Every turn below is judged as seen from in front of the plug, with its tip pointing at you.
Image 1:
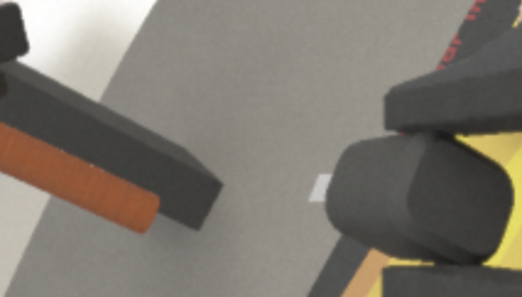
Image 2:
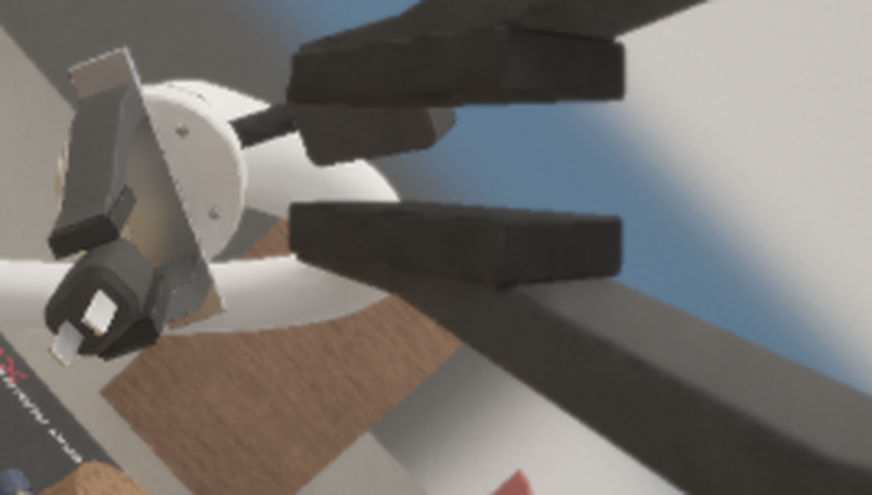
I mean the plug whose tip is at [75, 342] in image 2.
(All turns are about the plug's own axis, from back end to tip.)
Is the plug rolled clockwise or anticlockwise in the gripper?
anticlockwise
